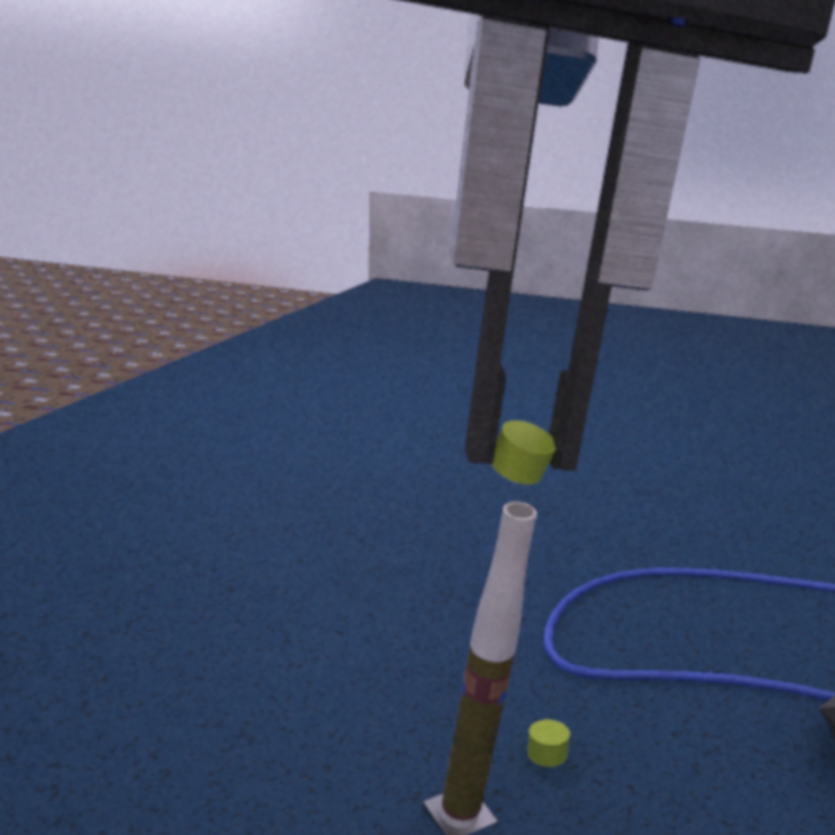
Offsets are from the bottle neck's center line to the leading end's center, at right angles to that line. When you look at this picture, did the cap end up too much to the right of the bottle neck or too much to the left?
left
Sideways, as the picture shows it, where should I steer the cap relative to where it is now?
Further right
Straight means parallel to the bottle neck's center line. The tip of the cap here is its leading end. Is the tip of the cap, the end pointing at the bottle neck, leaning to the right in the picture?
No
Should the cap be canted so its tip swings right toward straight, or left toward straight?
Right
